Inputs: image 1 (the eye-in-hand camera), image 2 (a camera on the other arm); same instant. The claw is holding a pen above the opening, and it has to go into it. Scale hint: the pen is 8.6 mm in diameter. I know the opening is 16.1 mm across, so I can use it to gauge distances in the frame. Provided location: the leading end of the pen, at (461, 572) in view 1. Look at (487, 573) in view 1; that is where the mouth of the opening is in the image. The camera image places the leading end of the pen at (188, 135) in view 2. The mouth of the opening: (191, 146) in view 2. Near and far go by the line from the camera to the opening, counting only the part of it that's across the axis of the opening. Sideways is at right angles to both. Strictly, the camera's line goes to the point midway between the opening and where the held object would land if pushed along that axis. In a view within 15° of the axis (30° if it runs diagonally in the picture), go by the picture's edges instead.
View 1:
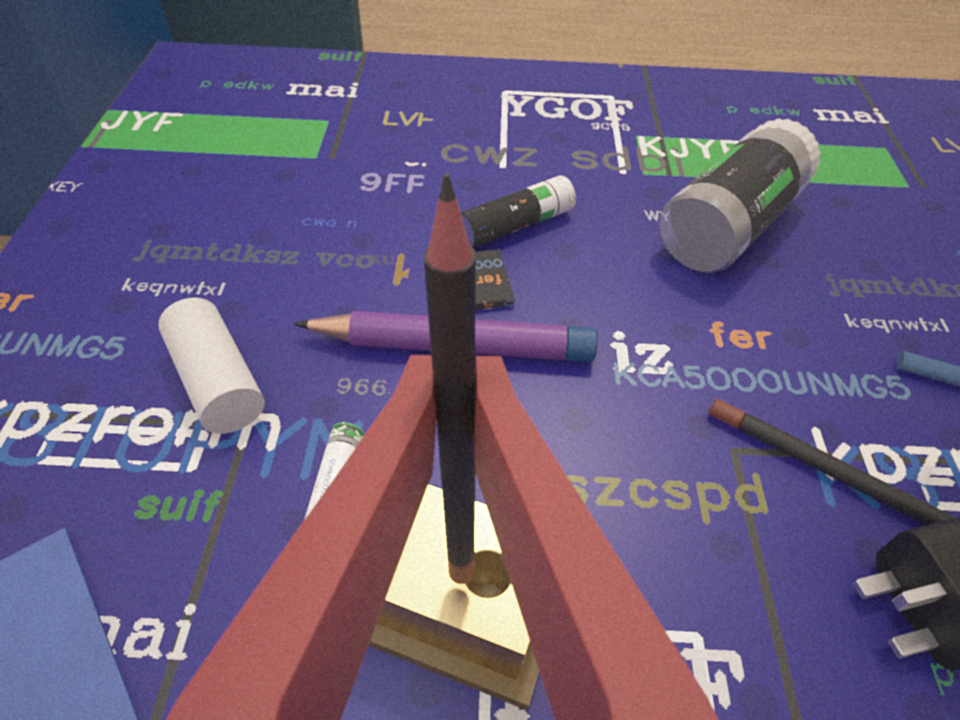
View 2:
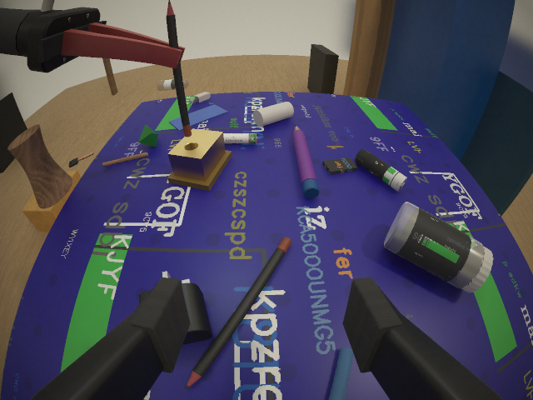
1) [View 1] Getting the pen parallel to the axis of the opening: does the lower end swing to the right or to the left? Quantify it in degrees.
Left, 1 degree
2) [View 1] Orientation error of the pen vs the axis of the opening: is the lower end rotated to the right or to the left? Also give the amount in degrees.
Right, 1 degree
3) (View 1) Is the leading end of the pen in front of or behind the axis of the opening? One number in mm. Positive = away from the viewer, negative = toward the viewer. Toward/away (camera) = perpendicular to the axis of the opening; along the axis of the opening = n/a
-3.9
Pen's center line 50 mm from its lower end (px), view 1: (458, 498)
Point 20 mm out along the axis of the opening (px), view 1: (490, 548)
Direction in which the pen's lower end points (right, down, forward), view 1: [-0.01, 0.63, 0.77]
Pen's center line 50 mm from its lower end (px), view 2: (180, 94)
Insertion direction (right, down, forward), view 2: [-0.01, 0.69, 0.72]
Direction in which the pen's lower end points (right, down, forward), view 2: [-0.01, 0.71, 0.70]
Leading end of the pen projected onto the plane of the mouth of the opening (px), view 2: (189, 142)
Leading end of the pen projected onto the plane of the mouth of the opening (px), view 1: (461, 583)
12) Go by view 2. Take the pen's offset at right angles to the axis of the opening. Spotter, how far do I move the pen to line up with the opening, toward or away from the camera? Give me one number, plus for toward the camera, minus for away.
+9.2 mm
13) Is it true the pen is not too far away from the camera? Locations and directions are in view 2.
No
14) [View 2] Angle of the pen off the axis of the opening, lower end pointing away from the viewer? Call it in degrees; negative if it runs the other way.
-1
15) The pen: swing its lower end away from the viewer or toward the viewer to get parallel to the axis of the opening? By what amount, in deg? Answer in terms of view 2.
Away, 1 degree
